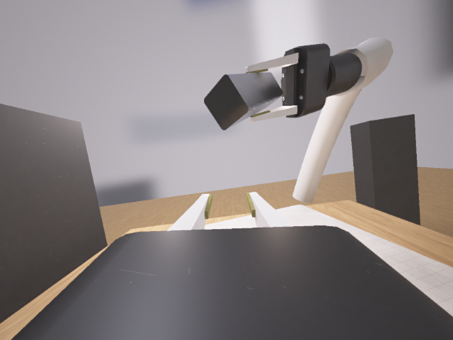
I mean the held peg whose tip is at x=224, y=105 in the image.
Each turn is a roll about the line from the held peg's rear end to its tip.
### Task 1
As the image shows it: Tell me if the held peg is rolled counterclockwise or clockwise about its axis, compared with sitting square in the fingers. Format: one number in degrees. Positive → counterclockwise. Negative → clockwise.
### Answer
29
